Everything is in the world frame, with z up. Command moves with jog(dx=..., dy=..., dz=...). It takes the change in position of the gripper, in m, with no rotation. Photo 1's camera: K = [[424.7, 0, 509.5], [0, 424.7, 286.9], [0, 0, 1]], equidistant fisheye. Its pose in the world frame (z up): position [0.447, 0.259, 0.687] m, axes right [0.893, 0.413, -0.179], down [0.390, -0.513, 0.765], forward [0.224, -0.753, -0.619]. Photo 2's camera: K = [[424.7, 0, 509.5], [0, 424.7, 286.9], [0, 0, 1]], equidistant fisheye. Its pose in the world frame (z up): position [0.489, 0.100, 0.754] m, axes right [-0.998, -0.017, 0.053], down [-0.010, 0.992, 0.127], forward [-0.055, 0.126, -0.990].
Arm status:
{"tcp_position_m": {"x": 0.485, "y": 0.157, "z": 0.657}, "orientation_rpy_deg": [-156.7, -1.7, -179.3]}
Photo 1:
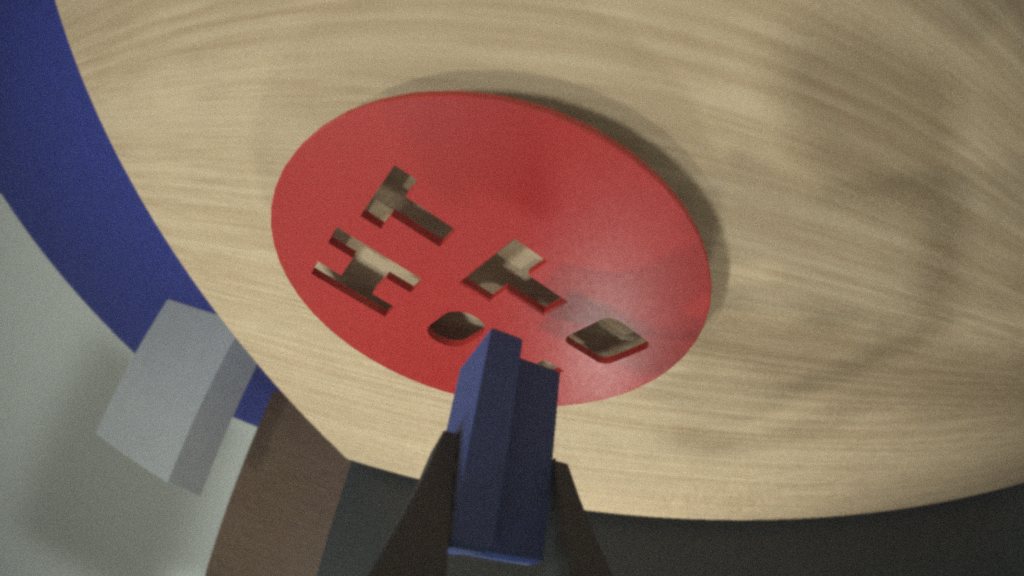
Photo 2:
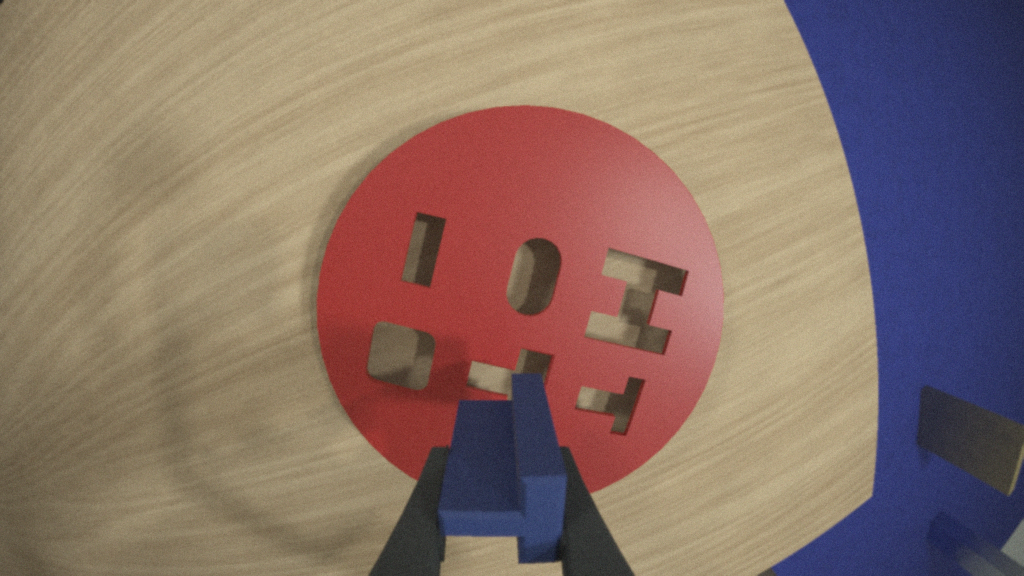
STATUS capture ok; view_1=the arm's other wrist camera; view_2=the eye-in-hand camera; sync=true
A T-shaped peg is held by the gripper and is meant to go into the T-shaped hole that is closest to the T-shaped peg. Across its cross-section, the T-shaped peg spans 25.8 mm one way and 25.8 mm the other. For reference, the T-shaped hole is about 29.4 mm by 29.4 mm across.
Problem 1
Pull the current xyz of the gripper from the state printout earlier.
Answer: {"x": 0.485, "y": 0.157, "z": 0.657}
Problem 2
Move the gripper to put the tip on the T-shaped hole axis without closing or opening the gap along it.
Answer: jog(dx=-0.003, dy=0.001, dz=0.000)
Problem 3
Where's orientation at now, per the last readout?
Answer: [-156.7, -1.7, -179.3]
